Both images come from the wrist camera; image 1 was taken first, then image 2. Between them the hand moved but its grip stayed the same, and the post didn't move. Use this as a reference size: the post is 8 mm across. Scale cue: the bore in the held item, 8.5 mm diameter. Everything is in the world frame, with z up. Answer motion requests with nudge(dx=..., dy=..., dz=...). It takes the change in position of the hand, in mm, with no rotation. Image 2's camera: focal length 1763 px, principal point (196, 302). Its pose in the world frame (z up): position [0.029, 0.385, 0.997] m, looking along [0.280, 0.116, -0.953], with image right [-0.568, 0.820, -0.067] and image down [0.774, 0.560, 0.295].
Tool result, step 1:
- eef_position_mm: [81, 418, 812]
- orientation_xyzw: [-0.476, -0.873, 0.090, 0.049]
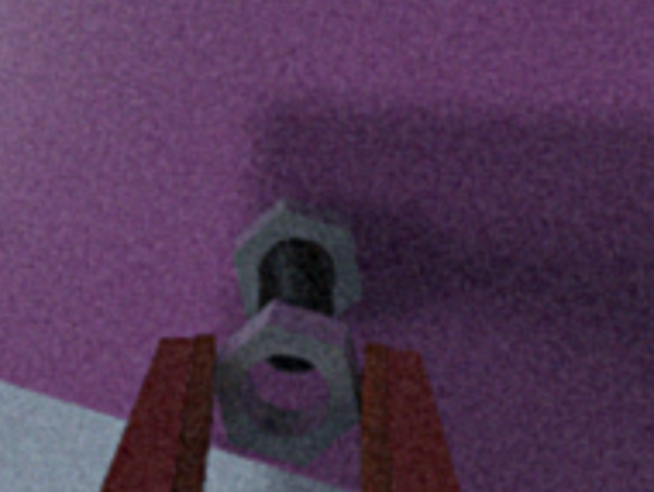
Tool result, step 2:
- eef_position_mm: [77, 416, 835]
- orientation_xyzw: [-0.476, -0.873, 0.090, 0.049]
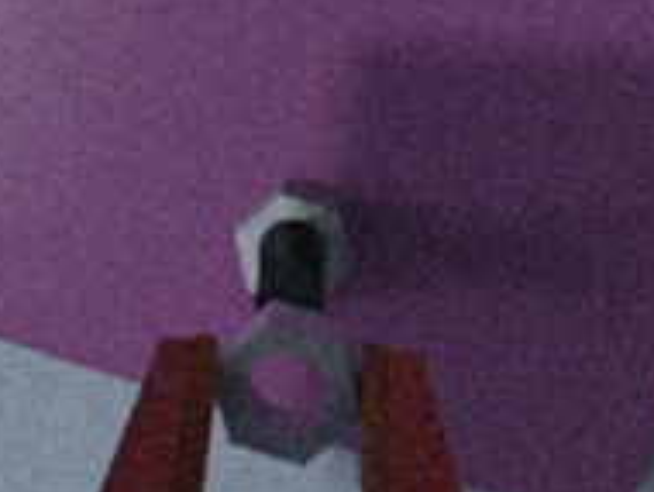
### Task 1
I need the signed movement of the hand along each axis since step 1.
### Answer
[-4, -2, 23]
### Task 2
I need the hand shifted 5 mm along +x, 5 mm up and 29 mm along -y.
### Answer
nudge(dx=5, dy=-29, dz=5)
